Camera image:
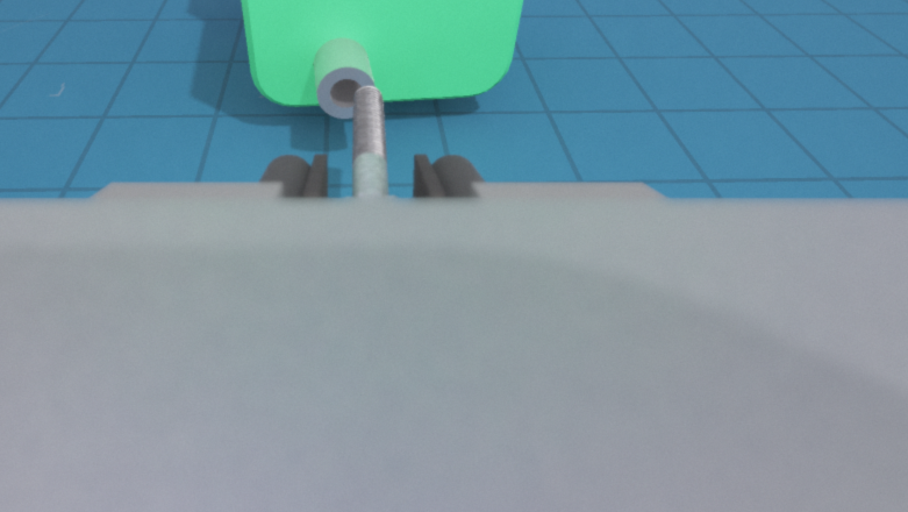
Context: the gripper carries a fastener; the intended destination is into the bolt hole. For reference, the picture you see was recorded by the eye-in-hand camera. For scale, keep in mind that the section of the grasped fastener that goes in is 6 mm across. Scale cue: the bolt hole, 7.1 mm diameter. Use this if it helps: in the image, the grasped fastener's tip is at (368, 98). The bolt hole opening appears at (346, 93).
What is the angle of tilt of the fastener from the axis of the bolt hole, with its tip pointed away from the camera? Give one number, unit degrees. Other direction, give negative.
3
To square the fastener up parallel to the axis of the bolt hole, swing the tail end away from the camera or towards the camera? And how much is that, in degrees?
3 degrees away
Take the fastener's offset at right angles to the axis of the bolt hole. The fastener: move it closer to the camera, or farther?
Farther
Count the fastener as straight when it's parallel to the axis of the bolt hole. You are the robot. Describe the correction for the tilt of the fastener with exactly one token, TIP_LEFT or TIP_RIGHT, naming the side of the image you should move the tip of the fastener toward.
TIP_LEFT
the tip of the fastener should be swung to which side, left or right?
left
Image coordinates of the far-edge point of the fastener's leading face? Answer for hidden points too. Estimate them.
(370, 110)
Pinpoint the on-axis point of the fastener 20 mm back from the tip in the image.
(369, 157)
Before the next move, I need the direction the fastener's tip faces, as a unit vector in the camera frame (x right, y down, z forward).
[0.00, -0.65, 0.76]
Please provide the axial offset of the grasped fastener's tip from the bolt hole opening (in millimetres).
10.5
